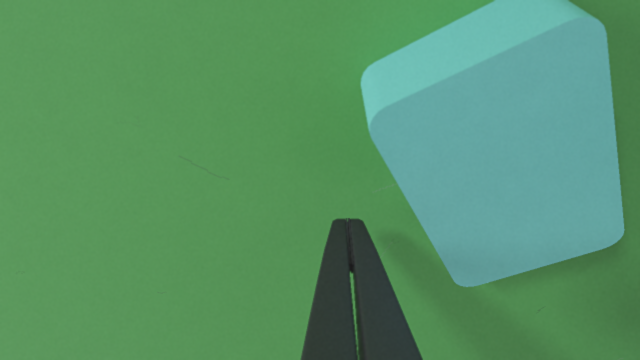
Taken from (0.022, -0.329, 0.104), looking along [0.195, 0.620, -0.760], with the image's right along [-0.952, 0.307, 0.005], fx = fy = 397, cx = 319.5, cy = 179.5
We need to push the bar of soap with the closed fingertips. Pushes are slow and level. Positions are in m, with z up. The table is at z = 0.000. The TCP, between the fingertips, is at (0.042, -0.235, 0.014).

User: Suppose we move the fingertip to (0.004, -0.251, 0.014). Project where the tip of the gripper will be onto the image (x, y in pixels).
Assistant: (461, 156)

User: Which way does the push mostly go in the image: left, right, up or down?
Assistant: right

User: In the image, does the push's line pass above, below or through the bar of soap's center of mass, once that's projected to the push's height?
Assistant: Above it

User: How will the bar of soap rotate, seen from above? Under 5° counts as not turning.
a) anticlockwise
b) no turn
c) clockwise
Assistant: c

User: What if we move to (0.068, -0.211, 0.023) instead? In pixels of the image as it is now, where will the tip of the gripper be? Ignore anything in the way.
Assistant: (296, 299)

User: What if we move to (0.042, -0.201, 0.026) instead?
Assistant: (373, 307)
